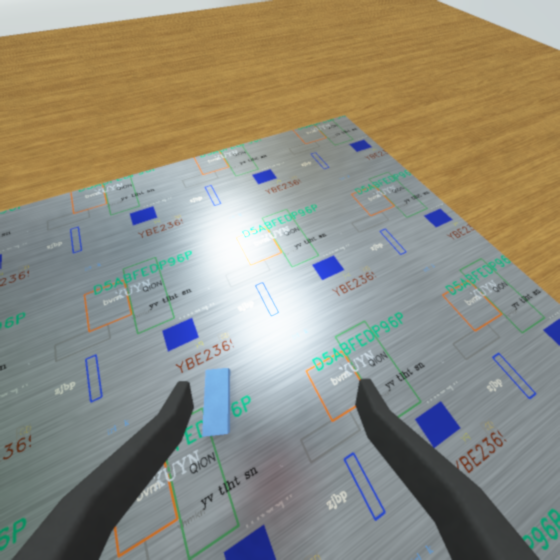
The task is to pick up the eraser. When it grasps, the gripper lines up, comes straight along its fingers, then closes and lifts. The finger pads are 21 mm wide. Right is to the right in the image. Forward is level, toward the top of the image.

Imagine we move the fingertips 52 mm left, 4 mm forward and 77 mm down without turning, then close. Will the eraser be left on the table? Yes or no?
No

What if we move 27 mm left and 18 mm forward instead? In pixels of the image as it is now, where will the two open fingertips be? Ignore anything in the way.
(150, 361) and (307, 360)

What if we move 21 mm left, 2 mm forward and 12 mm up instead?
(144, 389) and (323, 387)

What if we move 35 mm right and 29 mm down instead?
(258, 396) and (395, 394)

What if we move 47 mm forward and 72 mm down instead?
(225, 341) and (325, 340)

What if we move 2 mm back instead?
(191, 398) and (357, 395)

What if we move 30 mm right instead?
(245, 395) and (409, 393)

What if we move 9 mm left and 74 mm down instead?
(209, 398) and (319, 396)

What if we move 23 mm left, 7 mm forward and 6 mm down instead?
(157, 382) and (313, 380)
